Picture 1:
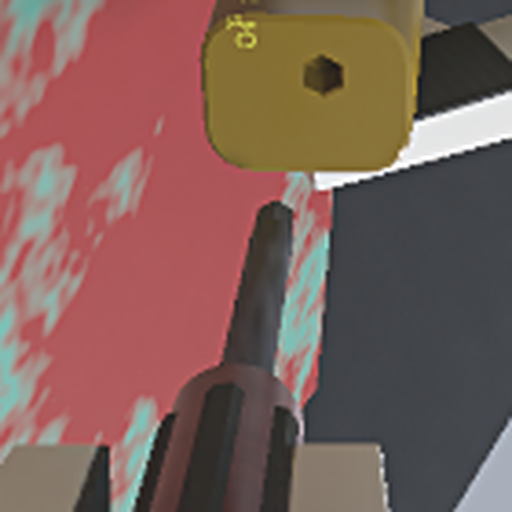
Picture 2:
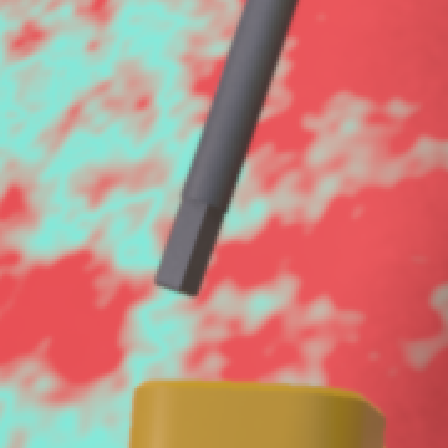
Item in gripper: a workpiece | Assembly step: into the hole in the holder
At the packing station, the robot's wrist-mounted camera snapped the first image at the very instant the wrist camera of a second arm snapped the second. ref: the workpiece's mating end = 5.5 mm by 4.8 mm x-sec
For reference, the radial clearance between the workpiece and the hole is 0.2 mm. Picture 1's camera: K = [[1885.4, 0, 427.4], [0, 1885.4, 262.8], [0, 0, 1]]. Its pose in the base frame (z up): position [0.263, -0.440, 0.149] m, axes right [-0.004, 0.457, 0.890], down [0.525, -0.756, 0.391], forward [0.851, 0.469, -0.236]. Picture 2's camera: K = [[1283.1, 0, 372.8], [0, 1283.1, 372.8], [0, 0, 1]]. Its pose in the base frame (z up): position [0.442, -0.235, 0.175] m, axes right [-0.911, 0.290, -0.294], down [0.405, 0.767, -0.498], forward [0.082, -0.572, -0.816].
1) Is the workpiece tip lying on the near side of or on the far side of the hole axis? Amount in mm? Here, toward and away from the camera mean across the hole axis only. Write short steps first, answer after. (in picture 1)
Picture 1: tip at (275, 219), hole at (321, 76)
Picture 2: tip at (174, 291), hole at (293, 396)
Let g be the gap along the axis, d the offset away from picture 1's camera, and s the offset to the right in picture 1
s ≈ -2.1 mm
In picture 1 it looks 19.4 mm out along the axis: 0.45 g + 0.89 d + 0.01 s = 19.4
In picture 2 it looks 10.7 mm out along the axis: 0.99 g - 0.04 d + 0.1 s = 10.7
Solving: g = 11.7 mm, d = 15.9 mm
Final answer: Far side, 15.9 mm
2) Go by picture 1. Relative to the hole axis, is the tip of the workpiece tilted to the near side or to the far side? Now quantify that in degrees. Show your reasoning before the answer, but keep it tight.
Tip at (275, 219)
50 mm back along its center line: (252, 341)
If it were straight, that would be at (226, 454)
The difference has a component of 104.1 px to the near side
At about 7.51 px/mm, that's 104.1 / 7.51 = 13.9 mm
Its tail end leans asin(13.9 / 50) = 16° that way, so its tip points to the far side
Final answer: Far side, 16°
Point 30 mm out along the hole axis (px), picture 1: (299, 189)
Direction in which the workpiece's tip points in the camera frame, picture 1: [-0.03, -0.28, 0.96]
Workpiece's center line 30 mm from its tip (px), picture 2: (261, 33)
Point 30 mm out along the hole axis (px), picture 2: (312, 115)
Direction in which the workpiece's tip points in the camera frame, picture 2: [-0.31, 0.95, -0.02]
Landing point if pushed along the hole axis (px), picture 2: (166, 396)
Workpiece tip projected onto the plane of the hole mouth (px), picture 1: (285, 175)
